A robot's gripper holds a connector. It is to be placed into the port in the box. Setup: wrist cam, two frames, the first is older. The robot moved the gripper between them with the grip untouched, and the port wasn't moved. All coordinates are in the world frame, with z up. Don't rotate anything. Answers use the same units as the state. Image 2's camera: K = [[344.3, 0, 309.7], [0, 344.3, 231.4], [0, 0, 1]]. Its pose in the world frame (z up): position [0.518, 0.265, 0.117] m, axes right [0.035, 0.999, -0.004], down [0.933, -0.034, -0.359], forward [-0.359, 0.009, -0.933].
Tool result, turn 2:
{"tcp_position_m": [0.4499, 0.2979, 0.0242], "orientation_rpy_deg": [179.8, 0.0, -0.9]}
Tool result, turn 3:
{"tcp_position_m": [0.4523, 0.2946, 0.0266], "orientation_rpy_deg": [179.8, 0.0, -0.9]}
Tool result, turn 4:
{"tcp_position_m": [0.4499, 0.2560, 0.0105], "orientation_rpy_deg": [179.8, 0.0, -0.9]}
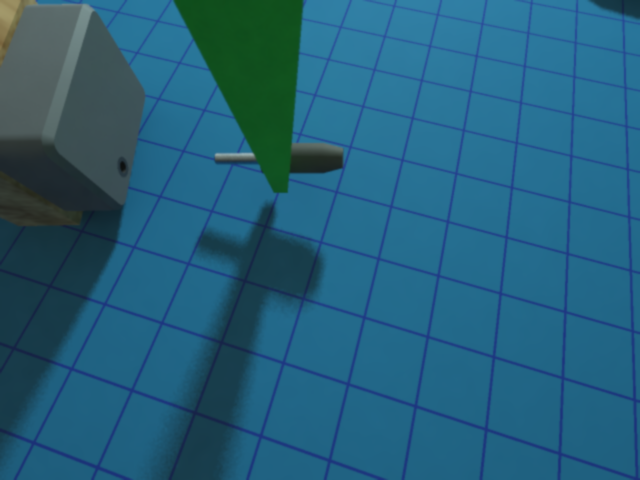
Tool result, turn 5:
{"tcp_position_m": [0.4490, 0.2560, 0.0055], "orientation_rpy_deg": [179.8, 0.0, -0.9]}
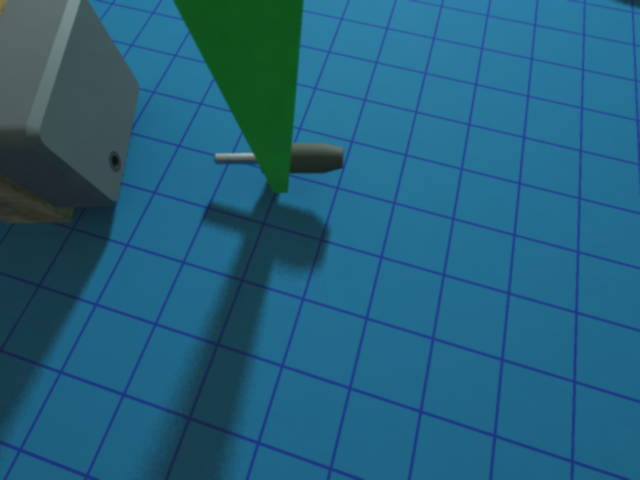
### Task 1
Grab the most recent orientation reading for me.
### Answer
[179.8, 0.0, -0.9]
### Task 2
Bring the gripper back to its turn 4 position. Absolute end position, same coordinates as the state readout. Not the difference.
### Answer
[0.4499, 0.2560, 0.0105]
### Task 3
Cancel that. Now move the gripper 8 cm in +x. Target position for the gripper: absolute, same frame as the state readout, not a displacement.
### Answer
[0.5290, 0.2560, 0.0055]
